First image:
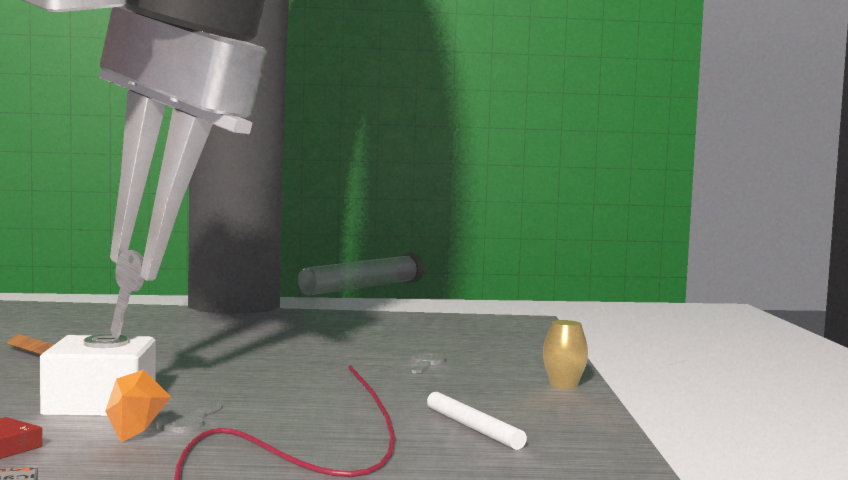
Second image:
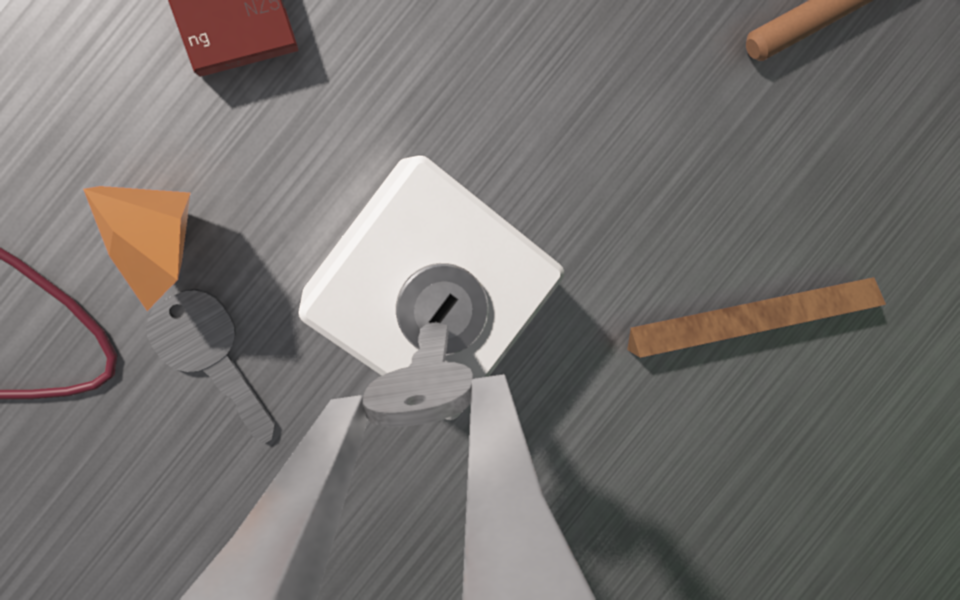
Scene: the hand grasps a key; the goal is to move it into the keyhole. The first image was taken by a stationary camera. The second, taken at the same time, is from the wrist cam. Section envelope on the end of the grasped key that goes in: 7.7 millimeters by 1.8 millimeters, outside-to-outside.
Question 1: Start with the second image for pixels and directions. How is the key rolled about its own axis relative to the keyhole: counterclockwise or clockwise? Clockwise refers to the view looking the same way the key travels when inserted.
clockwise
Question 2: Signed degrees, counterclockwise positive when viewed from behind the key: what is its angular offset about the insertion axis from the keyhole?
-42
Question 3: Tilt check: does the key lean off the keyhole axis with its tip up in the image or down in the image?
up
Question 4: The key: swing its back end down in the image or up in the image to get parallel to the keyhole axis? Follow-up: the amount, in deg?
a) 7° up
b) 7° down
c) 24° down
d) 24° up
a
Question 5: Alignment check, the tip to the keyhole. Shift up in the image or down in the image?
up
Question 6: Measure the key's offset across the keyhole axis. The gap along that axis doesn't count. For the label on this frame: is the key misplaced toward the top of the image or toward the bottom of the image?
Bottom
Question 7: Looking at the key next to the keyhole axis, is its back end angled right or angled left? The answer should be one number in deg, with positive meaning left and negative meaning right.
12
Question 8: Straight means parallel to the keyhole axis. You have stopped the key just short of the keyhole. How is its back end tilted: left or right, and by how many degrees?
Left, 12°
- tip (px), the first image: (115, 337)
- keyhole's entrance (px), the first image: (106, 338)
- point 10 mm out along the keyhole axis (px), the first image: (105, 319)
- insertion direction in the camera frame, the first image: [-0.03, 0.99, 0.11]
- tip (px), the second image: (432, 326)
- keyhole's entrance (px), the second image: (443, 310)
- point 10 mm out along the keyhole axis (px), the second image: (450, 319)
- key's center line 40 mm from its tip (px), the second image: (417, 402)
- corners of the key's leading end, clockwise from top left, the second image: (426, 324), (436, 322), (437, 329), (427, 331)
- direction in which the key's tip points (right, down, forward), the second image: [0.00, -0.30, 0.95]
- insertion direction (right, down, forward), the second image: [-0.21, -0.17, 0.96]
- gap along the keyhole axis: 0 mm
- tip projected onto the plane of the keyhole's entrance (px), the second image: (431, 326)
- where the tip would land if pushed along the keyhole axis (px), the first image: (115, 338)
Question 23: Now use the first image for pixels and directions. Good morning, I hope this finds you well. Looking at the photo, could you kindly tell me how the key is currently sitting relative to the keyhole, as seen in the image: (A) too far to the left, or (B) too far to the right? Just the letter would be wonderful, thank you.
B
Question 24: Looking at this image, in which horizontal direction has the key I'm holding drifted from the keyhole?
To the right.
